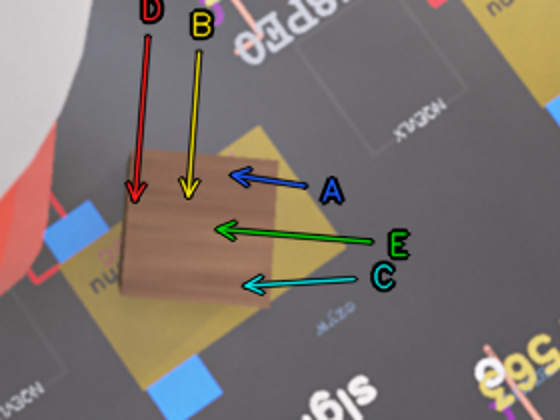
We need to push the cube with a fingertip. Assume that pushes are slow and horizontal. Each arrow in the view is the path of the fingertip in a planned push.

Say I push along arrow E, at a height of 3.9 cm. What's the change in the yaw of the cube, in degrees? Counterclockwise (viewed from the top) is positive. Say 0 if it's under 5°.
0
